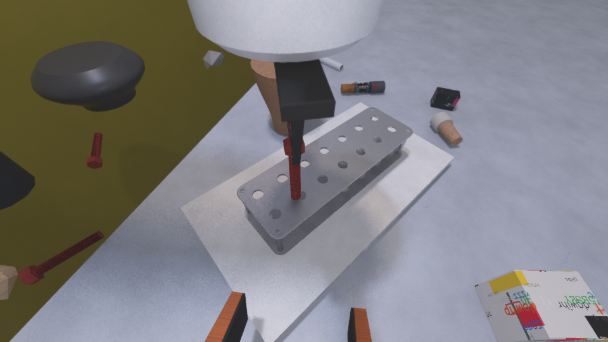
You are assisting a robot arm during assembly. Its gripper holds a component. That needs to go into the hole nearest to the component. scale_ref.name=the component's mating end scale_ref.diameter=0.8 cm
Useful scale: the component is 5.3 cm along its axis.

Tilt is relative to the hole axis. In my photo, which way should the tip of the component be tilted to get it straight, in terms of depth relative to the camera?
Away from the camera
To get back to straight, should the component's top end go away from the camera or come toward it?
Toward
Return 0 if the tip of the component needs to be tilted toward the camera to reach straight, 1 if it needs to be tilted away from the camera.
1
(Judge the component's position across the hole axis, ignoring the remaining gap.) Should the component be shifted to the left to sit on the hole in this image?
No
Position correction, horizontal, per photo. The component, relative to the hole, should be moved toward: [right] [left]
Right
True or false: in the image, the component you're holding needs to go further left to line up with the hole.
False
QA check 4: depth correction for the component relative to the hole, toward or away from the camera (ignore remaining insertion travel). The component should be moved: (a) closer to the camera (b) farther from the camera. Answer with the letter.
b
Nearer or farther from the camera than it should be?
nearer
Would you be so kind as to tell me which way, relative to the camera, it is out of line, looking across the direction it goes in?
Toward the camera
